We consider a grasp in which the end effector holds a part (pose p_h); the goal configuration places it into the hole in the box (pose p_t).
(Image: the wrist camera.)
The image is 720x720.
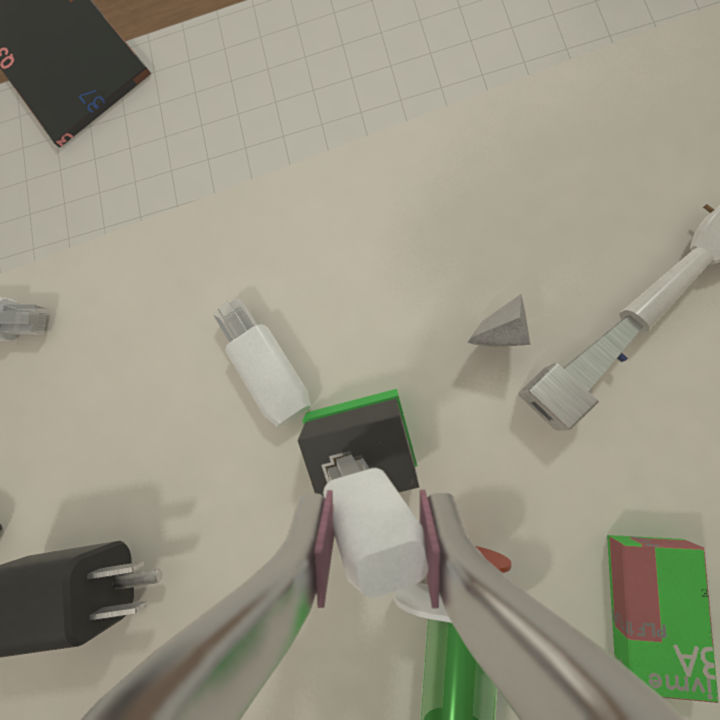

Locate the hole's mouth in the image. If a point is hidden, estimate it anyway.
[345, 471]

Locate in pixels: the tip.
[347, 473]

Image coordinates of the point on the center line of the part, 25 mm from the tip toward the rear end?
[364, 508]

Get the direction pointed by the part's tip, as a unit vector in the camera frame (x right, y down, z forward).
[-0.20, -0.12, 0.97]

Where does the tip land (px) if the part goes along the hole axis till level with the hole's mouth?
[348, 463]

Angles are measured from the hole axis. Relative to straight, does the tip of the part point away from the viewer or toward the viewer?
away

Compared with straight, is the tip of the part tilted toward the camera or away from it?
The tip is tilted 7° away from the camera.

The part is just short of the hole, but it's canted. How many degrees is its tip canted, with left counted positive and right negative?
+13°

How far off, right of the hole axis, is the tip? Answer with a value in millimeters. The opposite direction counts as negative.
+0.7

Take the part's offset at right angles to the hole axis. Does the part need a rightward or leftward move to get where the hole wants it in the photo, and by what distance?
Leftward, 0.7 mm

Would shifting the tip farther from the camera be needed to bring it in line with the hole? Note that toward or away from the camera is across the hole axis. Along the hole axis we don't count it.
yes

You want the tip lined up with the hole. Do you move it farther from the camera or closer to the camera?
farther

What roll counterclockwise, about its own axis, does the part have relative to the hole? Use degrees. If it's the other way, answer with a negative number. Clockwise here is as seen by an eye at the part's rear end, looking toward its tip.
-4

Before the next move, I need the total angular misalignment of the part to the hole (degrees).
14
